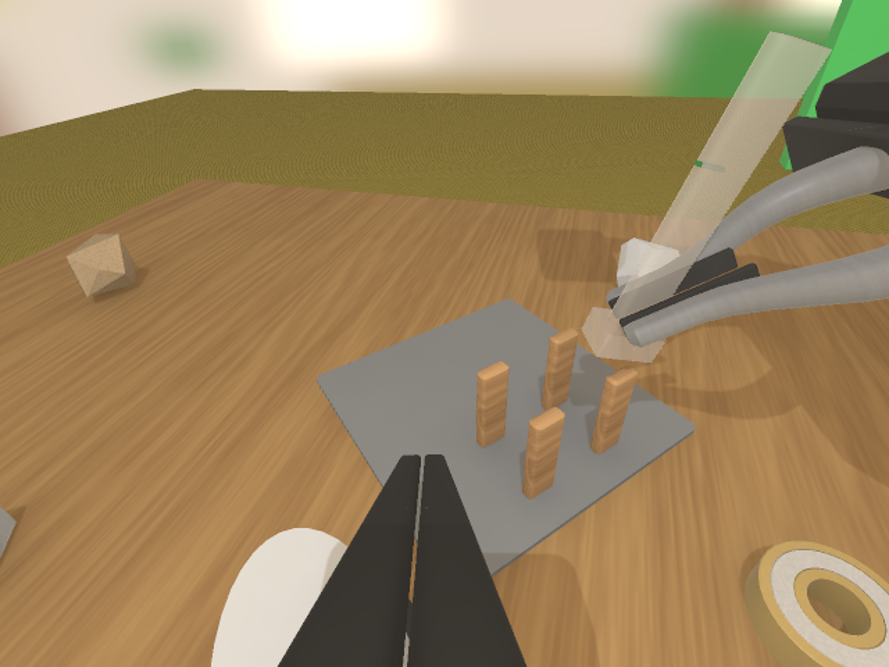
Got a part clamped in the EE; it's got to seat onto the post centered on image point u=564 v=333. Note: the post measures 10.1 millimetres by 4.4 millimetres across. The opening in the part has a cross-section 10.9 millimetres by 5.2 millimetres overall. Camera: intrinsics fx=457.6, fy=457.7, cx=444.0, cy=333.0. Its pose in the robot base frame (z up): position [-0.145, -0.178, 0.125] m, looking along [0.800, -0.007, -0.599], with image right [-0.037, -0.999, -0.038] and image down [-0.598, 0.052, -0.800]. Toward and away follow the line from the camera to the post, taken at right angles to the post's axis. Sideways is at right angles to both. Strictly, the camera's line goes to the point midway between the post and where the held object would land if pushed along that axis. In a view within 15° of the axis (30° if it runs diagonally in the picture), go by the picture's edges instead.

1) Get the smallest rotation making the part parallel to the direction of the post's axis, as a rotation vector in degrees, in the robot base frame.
[-15, 2, 0]
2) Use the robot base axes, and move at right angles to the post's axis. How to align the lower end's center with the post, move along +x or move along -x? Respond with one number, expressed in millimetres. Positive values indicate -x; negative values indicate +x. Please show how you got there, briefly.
Move right ≈ -15.5 mm, along [-0.38, -0.92, 0.00]
Move to the far side ≈ 5.9 mm, along [0.92, -0.38, 0.00]
x: -15.5 × -0.38 + 5.9 × 0.92 = 11.3 mm
Answer: -11.3
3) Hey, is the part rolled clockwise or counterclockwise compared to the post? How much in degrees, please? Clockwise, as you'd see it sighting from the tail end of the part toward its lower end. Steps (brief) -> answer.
Across its lower end, its midline runs from (587, 342) to (642, 349)
Matched to the post, that would run from (595, 352) to (634, 340)
So it's rolled about 26° clockwise
Answer: 26 degrees clockwise
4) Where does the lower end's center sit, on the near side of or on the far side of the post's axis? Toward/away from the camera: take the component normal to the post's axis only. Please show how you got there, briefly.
Lower end at (615, 346), post at (564, 333)
Gap along the axis ≈ 3.1 mm
Pushed straight on, it lands at (613, 354)
Its miss has a component of 11.4 px to the near side
Scale that way ≈ 1.92 px/mm
Offset = 11.4 / 1.92 = 5.9 mm
Answer: near side
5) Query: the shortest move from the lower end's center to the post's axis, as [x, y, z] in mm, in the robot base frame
[11.4, 12.0, 0.0]
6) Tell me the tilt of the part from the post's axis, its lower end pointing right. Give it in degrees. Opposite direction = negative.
-15
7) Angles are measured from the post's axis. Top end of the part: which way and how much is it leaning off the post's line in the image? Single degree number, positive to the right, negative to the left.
15°
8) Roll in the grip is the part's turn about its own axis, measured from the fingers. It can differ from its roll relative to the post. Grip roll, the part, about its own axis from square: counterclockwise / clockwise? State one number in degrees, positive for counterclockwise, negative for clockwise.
14
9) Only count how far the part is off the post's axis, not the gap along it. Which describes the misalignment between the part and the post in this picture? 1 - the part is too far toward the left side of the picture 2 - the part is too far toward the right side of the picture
2
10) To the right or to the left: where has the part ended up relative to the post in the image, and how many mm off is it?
To the right, 15.5 mm
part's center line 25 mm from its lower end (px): (658, 275)
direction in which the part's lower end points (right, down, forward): [-0.23, 0.77, 0.60]
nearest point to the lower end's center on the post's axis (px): (565, 325)
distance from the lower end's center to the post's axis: 16.5 mm
